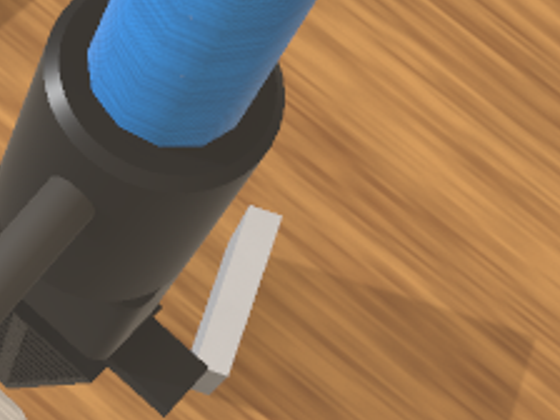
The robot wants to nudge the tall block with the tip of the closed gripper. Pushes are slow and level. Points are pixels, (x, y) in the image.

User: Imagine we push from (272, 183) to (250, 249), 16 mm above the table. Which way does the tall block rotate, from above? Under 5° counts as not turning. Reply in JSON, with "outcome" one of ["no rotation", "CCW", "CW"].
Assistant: {"outcome": "no rotation"}
